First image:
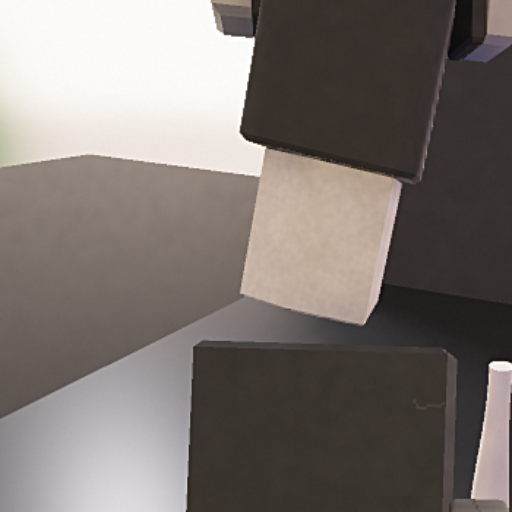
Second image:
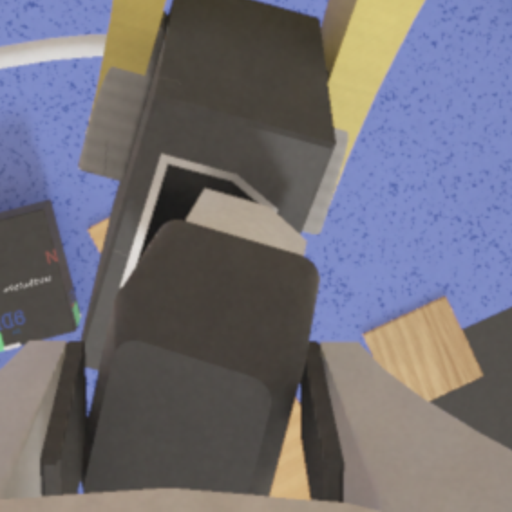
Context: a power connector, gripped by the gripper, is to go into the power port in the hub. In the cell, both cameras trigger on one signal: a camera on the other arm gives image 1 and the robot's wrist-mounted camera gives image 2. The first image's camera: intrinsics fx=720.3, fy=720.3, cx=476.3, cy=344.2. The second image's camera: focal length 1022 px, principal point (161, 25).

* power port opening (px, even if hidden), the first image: (358, 349)
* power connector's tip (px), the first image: (313, 300)
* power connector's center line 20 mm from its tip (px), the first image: (346, 131)
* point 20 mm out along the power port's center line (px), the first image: (364, 183)
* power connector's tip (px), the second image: (240, 273)
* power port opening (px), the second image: (200, 239)
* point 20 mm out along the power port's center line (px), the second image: (191, 342)
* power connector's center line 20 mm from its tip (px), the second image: (214, 344)
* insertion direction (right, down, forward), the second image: [0.09, -0.40, 0.91]
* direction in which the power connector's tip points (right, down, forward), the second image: [0.22, -0.15, 0.96]
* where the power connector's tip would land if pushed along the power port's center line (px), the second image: (241, 247)
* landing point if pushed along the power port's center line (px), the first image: (311, 348)

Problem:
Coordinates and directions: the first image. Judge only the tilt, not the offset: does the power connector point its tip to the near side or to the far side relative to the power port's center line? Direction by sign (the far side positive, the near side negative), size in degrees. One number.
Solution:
+14

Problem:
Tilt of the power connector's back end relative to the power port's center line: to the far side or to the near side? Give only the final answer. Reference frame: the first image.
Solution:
near side

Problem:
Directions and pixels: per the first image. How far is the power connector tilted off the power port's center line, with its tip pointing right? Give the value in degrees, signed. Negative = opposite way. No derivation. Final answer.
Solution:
-9

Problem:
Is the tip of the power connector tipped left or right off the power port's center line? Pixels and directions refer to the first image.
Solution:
left

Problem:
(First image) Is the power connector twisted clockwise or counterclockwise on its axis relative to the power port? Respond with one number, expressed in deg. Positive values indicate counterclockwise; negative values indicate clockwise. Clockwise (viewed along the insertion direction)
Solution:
+5

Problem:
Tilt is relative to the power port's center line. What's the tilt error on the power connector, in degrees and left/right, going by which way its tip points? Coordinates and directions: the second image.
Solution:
8° right

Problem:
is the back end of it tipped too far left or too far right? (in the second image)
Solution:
left
